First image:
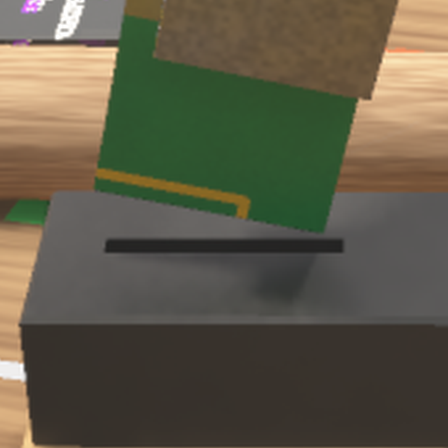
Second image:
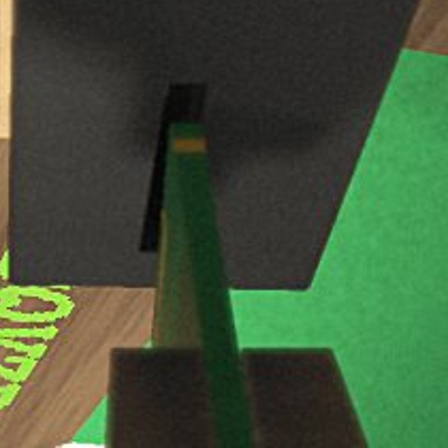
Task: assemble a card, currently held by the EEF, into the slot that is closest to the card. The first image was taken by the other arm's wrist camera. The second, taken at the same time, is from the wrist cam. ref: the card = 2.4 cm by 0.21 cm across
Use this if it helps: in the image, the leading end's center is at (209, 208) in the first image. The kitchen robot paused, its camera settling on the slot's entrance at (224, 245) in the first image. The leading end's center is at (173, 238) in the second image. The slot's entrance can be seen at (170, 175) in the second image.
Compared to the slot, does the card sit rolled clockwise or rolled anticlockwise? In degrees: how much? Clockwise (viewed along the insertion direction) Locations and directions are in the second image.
Anticlockwise, 1°
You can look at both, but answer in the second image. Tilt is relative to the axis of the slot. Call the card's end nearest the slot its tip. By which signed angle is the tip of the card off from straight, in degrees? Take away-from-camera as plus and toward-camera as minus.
+13°
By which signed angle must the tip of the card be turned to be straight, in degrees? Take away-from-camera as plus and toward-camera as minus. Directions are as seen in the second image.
-13°
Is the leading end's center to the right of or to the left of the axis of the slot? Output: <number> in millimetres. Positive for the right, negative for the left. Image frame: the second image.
-0.1
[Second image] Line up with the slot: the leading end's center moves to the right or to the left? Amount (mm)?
Right, 0.1 mm
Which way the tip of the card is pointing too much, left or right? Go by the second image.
It points too much to the left.
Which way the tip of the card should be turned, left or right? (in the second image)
It should be turned to the right.
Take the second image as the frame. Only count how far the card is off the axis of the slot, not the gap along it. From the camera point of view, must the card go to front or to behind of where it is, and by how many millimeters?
To front, 1.3 mm
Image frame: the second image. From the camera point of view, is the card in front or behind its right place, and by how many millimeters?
Behind, 1.3 mm
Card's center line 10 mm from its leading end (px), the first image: (228, 122)
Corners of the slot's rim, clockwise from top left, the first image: (106, 238), (343, 238), (343, 253), (103, 252)
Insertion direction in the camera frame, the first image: [0.01, 0.81, 0.58]
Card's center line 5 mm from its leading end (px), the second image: (181, 294)
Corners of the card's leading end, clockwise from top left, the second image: (170, 121), (200, 121), (176, 339), (150, 339)
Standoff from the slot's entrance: 4.5 mm
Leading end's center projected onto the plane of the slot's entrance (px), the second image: (169, 184)
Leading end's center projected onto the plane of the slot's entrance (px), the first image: (211, 246)
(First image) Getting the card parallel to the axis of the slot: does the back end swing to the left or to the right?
Left
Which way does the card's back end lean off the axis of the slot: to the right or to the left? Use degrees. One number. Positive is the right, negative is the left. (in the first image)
13
